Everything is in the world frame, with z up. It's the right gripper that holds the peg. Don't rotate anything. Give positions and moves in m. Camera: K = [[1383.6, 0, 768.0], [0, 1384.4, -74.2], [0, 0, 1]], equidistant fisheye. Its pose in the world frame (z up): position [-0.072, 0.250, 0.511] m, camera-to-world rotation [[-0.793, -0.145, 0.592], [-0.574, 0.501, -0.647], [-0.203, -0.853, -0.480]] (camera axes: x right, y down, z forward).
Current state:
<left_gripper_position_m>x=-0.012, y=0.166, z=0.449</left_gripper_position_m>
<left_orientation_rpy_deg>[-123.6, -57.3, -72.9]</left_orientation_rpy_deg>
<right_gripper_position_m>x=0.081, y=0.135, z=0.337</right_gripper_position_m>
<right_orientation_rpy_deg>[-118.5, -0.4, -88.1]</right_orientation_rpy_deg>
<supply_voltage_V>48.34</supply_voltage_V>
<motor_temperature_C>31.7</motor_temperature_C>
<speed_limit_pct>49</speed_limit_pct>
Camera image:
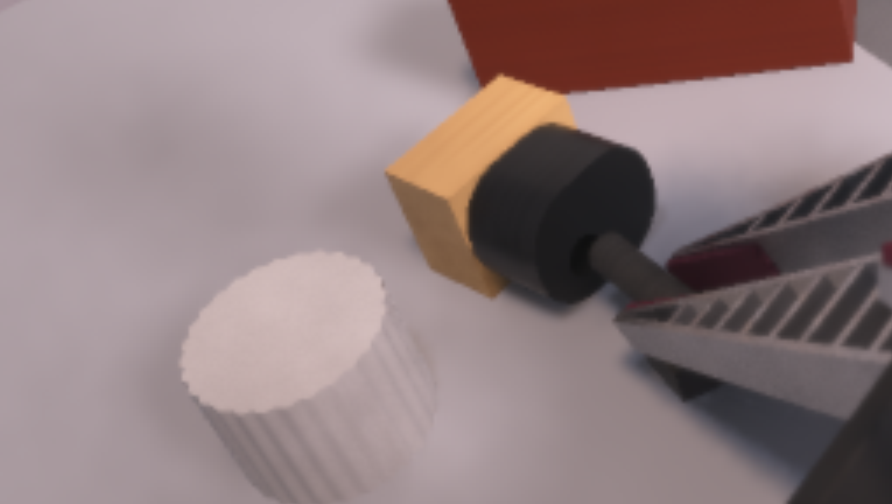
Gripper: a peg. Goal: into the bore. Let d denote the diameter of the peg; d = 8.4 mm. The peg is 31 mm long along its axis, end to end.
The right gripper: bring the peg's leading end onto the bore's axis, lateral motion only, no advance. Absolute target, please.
x=0.081, y=0.135, z=0.333
